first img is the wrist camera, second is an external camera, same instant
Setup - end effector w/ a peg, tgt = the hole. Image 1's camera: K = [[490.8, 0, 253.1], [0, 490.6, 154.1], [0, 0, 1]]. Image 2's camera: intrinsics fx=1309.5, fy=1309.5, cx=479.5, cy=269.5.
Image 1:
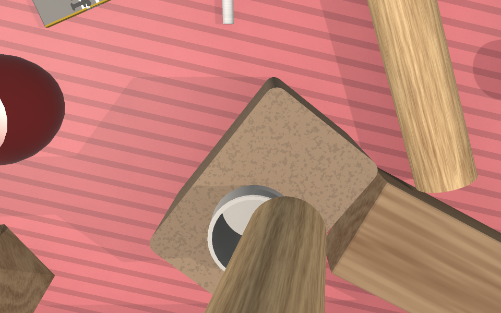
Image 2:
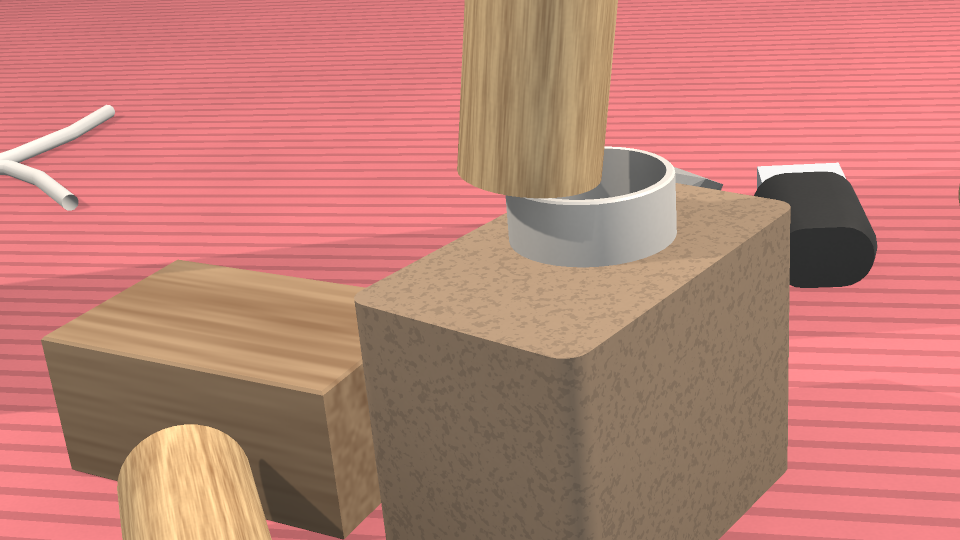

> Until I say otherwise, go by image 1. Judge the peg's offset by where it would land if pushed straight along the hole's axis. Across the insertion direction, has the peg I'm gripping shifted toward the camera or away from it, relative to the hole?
It has shifted toward the camera.

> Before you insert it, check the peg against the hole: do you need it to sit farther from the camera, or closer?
Farther

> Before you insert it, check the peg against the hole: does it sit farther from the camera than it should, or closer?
Closer

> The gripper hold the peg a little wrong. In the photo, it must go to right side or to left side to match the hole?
Left side

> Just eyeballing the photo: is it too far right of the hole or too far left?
It's too far right.

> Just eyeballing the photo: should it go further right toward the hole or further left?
It should go further left.

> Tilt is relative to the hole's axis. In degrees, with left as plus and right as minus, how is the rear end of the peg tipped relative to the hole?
+8°

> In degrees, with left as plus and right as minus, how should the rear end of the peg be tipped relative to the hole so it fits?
-8°
